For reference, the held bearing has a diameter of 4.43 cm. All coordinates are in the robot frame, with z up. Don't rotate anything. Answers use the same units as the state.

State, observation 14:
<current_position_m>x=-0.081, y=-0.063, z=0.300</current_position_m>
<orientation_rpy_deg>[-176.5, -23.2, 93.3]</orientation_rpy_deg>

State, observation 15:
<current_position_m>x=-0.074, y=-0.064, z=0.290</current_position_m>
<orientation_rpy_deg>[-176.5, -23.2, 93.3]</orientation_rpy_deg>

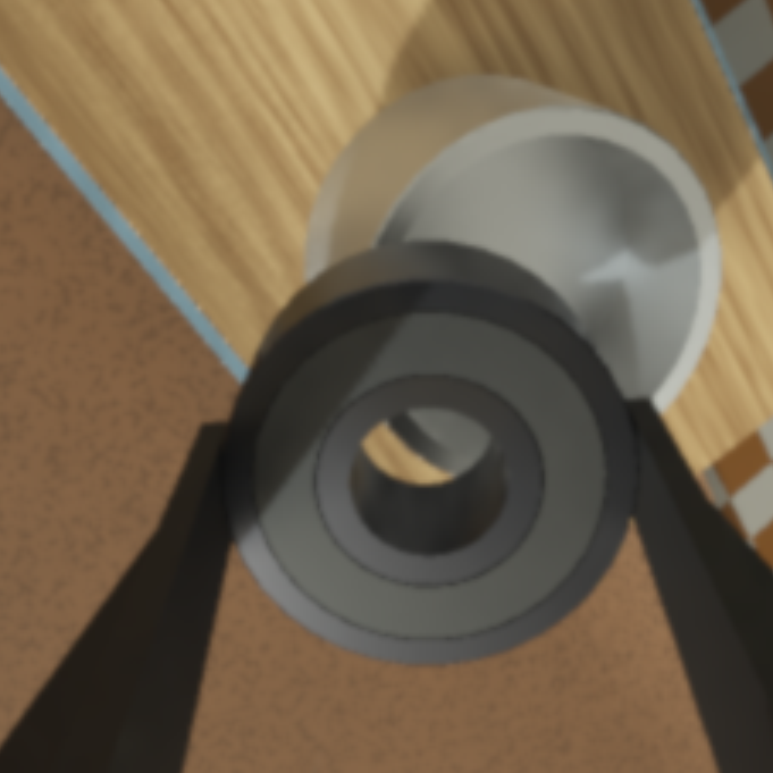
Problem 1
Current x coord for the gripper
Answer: -0.074

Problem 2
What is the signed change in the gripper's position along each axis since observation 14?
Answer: x=0.007, y=-0.001, z=-0.010
